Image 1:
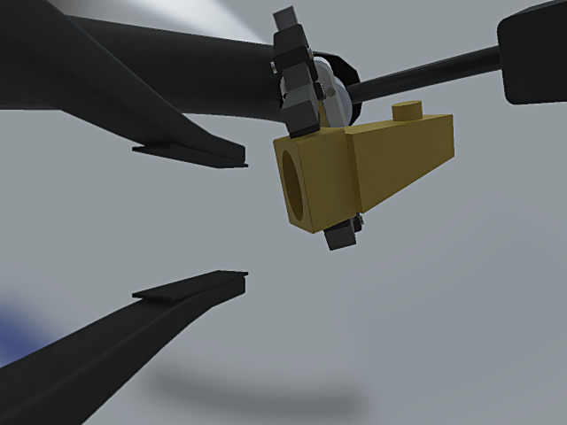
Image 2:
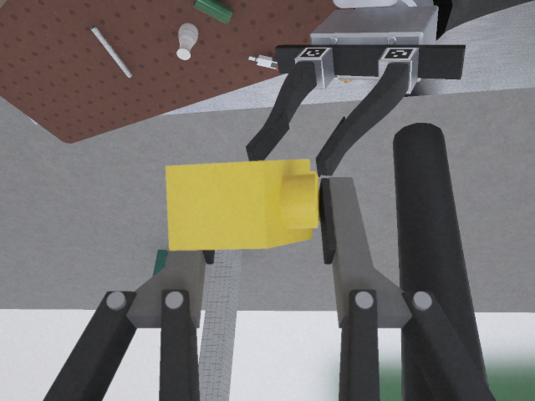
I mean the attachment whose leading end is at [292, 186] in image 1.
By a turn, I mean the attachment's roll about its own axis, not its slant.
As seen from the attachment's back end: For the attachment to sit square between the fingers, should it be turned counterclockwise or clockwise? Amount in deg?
clockwise, 2°
